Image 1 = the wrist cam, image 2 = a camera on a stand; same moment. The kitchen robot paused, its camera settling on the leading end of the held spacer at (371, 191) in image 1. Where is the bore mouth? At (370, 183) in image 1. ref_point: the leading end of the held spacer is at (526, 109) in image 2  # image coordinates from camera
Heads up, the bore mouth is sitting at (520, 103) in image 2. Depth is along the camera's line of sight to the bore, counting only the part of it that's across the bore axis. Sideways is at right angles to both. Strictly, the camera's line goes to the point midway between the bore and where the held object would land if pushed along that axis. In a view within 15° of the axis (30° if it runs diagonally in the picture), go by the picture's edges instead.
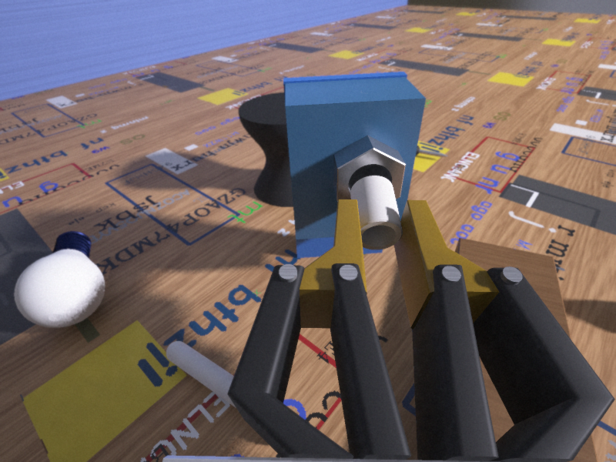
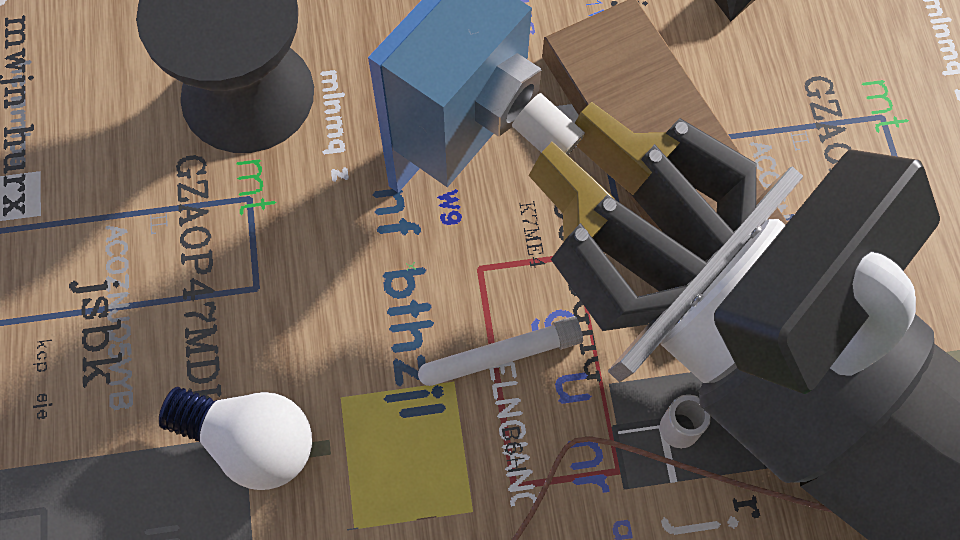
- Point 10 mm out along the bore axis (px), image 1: (375, 198)
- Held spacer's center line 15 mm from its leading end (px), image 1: (376, 221)
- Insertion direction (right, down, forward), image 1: [-0.05, -0.63, 0.77]
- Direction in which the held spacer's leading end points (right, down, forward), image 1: [0.02, -0.76, 0.65]
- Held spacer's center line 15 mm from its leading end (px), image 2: (557, 137)
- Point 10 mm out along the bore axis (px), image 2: (542, 118)
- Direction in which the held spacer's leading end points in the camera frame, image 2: [-0.73, -0.67, 0.08]
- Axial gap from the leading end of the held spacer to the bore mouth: 3 mm
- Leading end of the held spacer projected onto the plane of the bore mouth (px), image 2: (520, 105)
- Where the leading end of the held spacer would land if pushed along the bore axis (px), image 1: (370, 188)

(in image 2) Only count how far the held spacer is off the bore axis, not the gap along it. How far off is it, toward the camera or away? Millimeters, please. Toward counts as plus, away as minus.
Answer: -2 mm

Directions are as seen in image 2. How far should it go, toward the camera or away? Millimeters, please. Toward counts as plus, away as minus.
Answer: +2 mm

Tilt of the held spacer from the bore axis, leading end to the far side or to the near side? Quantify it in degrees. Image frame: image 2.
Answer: 7.0° to the near side

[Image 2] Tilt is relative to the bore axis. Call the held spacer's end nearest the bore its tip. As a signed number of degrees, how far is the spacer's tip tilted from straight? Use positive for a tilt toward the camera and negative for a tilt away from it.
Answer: +7.0°

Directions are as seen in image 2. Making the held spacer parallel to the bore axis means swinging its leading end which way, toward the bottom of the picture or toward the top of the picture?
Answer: Down

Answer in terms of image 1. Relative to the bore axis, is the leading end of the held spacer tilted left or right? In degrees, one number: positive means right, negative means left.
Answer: 7.4
